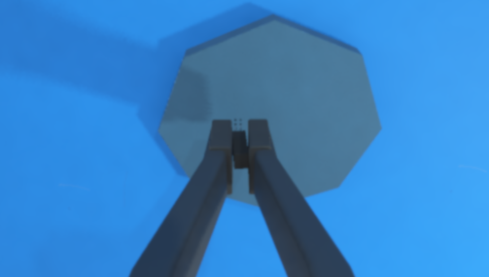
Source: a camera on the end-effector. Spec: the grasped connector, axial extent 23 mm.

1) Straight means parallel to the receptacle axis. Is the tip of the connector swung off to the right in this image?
No.
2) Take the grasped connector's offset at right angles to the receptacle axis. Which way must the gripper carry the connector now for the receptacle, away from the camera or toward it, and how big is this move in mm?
Away from the camera, 4 mm.
